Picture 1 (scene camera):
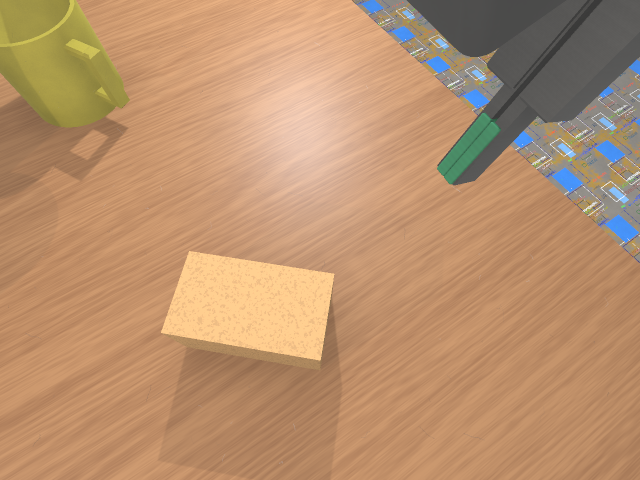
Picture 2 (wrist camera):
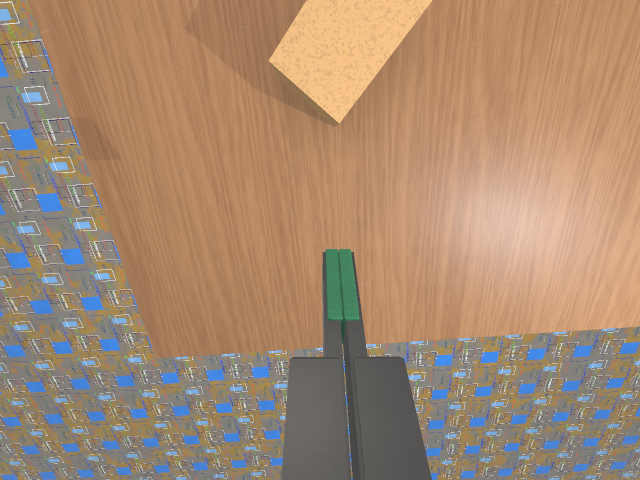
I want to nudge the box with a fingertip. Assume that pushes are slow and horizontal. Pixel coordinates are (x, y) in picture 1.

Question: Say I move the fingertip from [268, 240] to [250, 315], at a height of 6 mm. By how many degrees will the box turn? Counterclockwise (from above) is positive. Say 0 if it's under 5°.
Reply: 14
